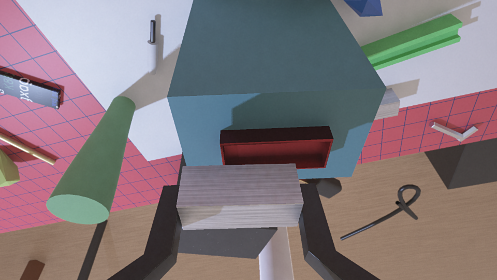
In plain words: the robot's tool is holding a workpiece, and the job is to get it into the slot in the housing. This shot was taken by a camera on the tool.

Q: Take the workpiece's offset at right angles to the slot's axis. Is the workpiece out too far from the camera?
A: No
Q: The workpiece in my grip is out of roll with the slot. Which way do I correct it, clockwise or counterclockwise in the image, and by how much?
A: Counterclockwise, by 2°.
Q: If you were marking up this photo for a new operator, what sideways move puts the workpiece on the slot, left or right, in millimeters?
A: Right, 18 mm
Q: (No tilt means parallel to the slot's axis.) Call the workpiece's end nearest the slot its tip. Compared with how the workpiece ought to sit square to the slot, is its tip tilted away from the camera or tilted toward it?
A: Away from the camera
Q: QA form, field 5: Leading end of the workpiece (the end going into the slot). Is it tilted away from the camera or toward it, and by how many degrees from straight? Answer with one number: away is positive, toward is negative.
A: 2°
